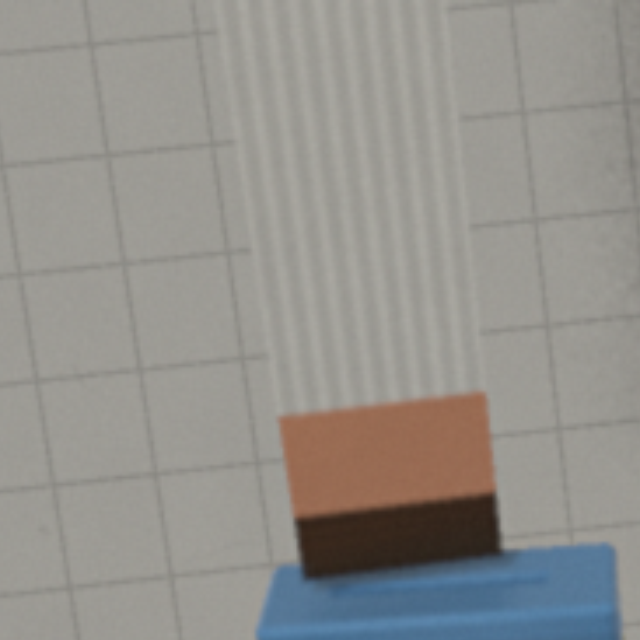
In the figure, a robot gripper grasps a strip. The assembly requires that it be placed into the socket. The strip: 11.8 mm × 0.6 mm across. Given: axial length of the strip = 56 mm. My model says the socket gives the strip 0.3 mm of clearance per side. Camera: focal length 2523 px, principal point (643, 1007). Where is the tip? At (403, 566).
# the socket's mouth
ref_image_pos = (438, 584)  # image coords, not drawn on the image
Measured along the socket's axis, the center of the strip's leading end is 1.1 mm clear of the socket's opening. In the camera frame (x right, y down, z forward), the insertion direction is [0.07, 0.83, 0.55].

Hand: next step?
Roll the strip 9° clockwise, as seen from its rear end. Shift the strip 0.0019 m right and 0.0006 m closer to the camera. Then push it straight in.
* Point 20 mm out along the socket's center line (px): (396, 244)
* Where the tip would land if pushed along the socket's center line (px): (405, 583)
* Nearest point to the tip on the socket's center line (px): (436, 567)
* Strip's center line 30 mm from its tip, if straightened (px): (332, 32)
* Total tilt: 0°
